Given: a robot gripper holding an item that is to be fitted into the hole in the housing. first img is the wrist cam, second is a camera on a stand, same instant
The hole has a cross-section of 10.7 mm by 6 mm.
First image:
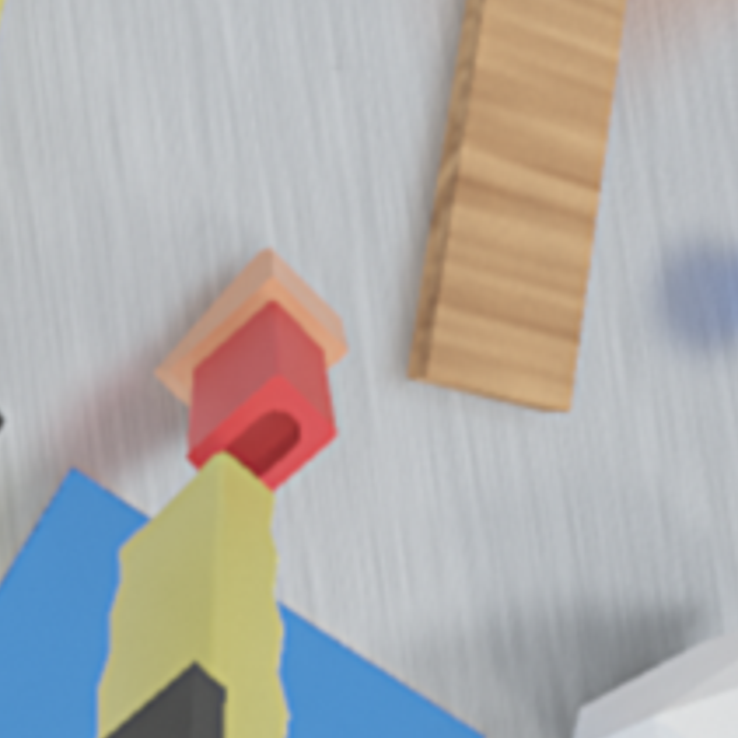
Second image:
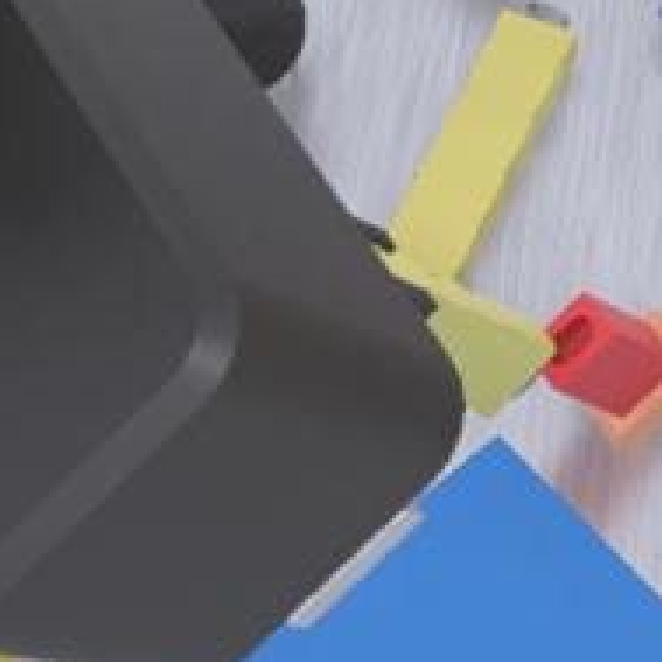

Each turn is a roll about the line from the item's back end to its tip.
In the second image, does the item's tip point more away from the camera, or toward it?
Away
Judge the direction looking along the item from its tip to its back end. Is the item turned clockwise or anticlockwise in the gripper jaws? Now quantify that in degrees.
3° clockwise
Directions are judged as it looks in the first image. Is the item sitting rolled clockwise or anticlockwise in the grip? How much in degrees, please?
3° anticlockwise
